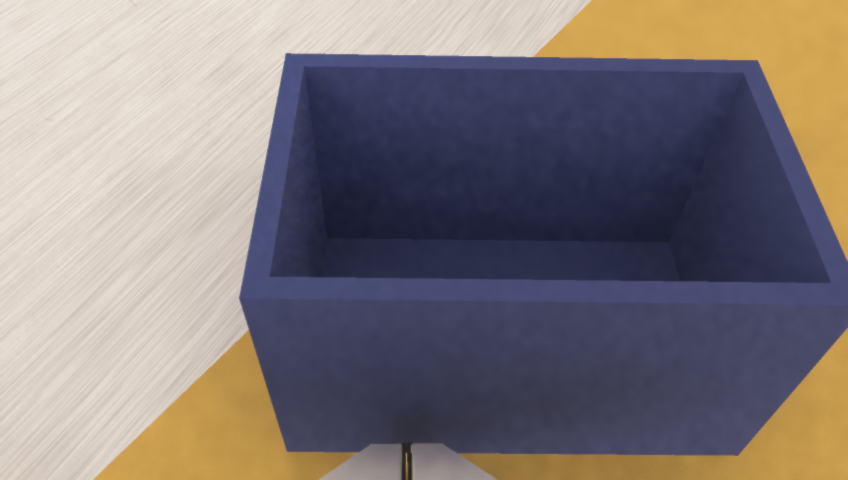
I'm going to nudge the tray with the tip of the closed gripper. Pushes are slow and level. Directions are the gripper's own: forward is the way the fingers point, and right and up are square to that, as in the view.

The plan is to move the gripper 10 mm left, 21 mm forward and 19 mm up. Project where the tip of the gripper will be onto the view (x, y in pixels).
(356, 347)

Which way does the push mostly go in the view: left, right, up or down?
up

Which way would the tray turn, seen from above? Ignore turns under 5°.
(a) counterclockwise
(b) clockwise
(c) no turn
b

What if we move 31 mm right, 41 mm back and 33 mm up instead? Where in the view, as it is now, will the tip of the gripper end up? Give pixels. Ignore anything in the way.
(649, 379)

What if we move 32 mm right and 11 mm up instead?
(581, 420)

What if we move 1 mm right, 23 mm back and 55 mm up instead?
(413, 192)
